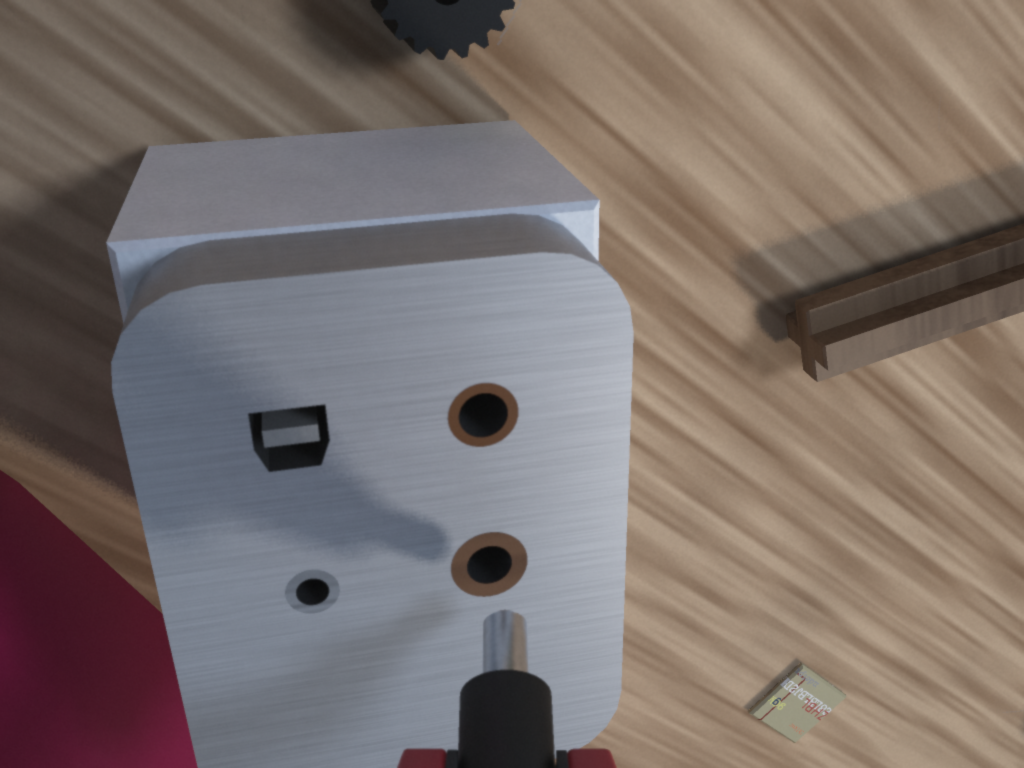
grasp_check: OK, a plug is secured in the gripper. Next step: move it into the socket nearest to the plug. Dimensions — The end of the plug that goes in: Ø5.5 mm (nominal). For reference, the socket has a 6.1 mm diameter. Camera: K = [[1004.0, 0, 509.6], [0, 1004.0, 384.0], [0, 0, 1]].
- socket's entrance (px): (489, 564)
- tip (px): (505, 619)
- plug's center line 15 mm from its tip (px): (506, 727)
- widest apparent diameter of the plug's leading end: 31 px
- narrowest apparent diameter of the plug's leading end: 19 px
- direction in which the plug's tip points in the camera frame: [-0.01, -0.64, 0.77]
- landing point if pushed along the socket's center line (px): (492, 579)
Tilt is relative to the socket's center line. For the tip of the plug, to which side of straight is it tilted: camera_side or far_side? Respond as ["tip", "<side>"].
["tip", "camera_side"]
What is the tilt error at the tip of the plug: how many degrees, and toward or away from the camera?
10° toward the camera
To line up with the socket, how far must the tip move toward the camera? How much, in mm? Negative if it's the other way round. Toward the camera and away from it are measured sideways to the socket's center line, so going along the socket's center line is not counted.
+2.5
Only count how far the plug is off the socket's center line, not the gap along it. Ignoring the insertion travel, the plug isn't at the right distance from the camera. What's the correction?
Bring it closer to the camera.
